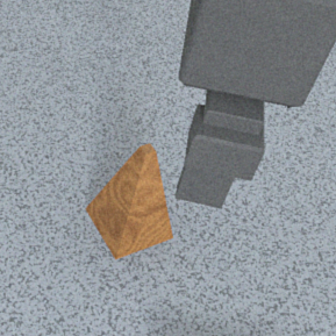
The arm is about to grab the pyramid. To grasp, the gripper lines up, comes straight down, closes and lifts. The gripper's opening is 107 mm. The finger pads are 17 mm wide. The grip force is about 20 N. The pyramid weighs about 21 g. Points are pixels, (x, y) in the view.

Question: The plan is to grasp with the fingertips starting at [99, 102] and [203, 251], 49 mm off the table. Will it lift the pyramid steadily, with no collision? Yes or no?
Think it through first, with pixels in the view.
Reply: Way in: clear.
The fingers overlap it by 14 mm from their tips.
Width at the pads: 12 mm
Once gripped, the pads press on it about 15° from head-on.
Weight: about 21 g
Center of mass: [133, 203], 0 mm horizontally from the middle of where it's gripped
The pads can hold that.
Answer: Yes
